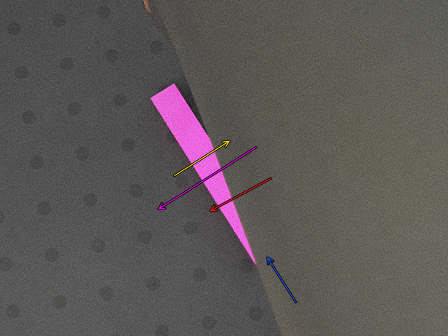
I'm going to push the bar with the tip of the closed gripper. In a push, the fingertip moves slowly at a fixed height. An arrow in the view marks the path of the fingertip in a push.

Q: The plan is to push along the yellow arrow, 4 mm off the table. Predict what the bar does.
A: It slides, and turns clockwise by about 30° (seen from above).
